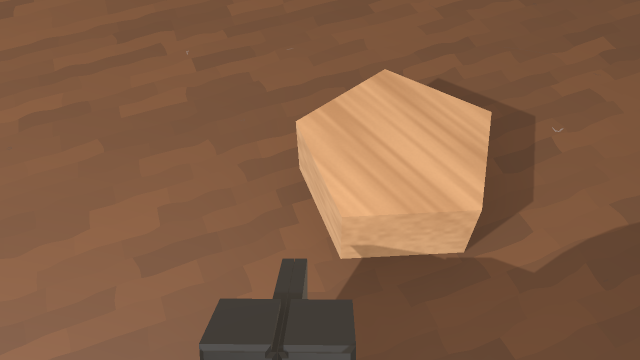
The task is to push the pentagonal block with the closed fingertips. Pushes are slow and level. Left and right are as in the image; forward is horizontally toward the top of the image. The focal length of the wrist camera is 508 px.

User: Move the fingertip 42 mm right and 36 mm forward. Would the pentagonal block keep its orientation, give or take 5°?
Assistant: No

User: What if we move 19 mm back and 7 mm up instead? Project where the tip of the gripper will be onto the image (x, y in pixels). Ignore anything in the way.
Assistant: (291, 357)

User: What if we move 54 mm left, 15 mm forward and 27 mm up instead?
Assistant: (74, 193)
